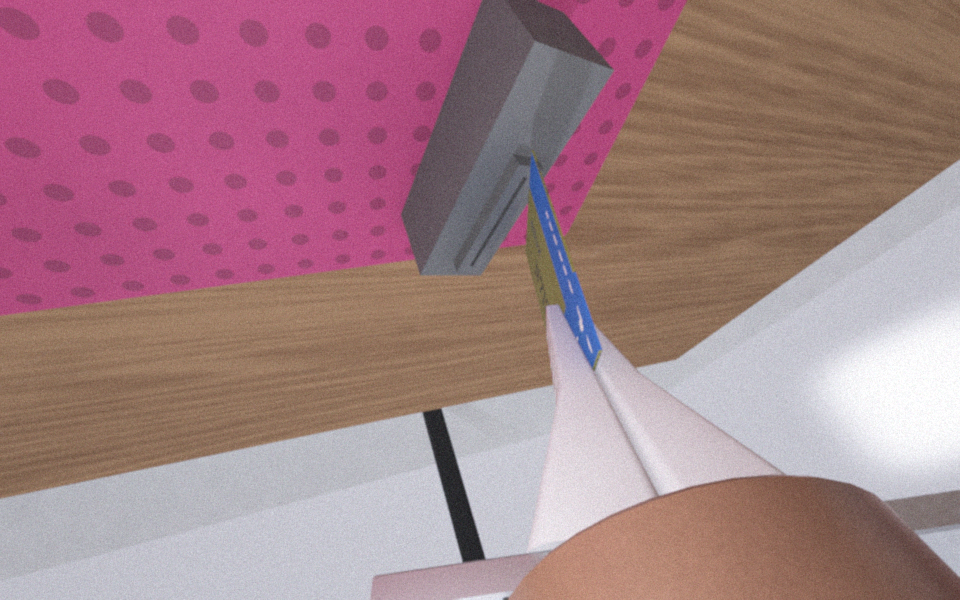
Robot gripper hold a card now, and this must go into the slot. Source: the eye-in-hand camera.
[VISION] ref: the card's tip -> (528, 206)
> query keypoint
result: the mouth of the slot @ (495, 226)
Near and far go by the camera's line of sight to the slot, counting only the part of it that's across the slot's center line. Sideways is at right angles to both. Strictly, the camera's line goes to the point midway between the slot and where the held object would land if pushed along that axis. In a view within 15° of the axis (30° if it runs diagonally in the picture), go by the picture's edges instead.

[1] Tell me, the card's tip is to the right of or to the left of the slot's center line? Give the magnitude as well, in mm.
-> Right, 16.2 mm
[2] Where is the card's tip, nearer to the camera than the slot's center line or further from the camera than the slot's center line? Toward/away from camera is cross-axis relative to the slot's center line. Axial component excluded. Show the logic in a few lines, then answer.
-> Tip at (528, 206), slot at (495, 226)
Gap along the axis ≈ 5.2 mm
Pushed straight in, it lands at (524, 198)
Its miss has a component of 11.1 px nearer to the camera
Scale that way ≈ 1.44 px/mm
Offset = 11.1 / 1.44 = 7.7 mm
Final answer: Nearer
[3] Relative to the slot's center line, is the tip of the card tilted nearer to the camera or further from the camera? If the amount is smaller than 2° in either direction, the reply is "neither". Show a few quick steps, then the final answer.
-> If it were straight, the card would be seen about 52° from end-on
It's seen about 42° from end-on
Its back end leans 52 - 42 = 10° nearer to the camera, so its tip points further from the camera
Final answer: Further
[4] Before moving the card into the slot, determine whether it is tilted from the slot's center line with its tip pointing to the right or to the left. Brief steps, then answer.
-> Tip at (528, 206)
50 mm back along its center line: (556, 301)
If it were straight, that would be at (581, 304)
The difference has a component of 21.4 px to the left
At about 2.88 px/mm, that's 21.4 / 2.88 = 7.4 mm
Its back end leans asin(7.4 / 50) = 9° that way, so its tip points to the right
Final answer: Right
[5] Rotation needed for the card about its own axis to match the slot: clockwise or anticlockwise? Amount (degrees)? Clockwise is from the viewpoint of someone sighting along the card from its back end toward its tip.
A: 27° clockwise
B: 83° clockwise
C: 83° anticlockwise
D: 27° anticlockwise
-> A
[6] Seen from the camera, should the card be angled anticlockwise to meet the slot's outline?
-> No
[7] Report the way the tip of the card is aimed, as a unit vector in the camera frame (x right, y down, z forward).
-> [-0.12, -0.79, 0.61]
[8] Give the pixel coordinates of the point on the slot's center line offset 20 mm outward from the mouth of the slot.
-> (511, 260)
